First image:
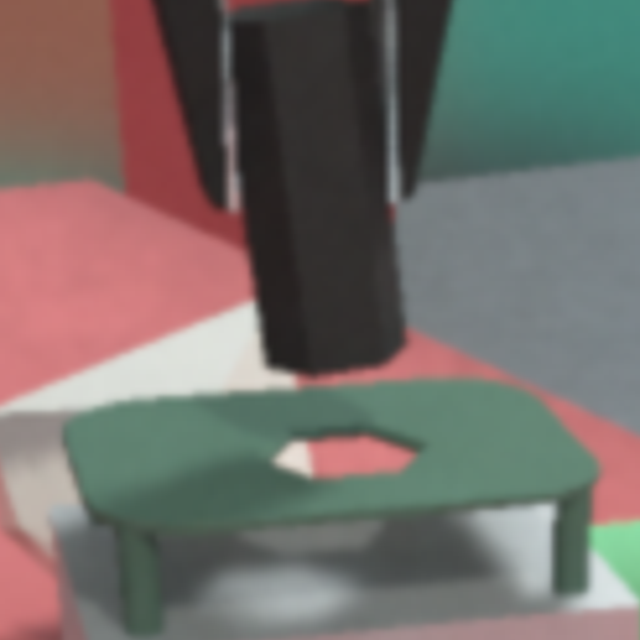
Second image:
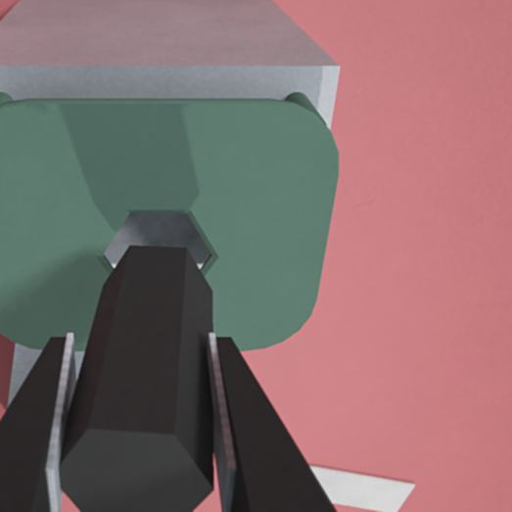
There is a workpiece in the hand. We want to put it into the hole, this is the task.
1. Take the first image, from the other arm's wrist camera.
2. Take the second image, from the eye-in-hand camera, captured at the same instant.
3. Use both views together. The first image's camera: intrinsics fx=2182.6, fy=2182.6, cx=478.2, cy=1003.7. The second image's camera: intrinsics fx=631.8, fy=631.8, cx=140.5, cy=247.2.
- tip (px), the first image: (336, 357)
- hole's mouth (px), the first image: (343, 449)
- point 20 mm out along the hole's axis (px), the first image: (338, 293)
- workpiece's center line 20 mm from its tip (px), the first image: (315, 194)
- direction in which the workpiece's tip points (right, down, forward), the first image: [0.10, 0.84, 0.53]
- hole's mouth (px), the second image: (157, 257)
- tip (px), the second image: (157, 288)
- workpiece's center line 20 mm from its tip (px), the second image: (147, 363)
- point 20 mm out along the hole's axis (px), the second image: (160, 322)
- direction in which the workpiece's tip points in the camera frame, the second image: [0.10, -0.49, 0.87]
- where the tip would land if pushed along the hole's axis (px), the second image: (156, 252)
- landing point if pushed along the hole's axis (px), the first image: (339, 447)
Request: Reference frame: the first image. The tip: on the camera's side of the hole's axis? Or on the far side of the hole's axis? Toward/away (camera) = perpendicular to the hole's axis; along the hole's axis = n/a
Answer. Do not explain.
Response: far side
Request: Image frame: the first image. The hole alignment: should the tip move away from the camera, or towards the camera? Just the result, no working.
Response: towards
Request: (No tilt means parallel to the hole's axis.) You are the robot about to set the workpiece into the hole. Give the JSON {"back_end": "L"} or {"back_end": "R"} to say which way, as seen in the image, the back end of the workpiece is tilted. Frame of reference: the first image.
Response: {"back_end": "L"}
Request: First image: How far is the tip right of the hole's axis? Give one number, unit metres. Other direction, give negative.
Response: -0.0005
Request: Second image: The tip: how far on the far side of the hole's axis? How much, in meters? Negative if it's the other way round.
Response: -0.0010
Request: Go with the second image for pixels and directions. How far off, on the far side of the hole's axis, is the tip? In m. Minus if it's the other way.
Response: -0.0010
